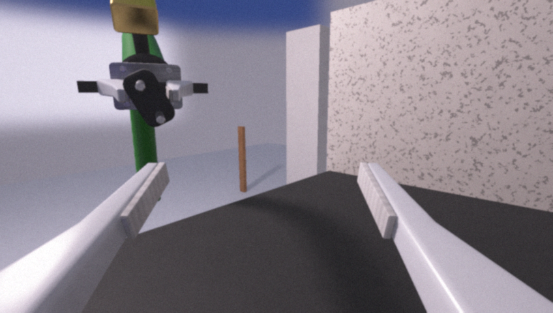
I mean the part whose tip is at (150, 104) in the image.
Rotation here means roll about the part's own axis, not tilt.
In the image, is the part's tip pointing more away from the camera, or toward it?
Toward
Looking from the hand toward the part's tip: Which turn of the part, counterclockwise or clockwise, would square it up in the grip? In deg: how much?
Counterclockwise, 26 degrees
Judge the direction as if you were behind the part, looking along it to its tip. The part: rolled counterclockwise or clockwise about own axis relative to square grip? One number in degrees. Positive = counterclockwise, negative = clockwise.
-26
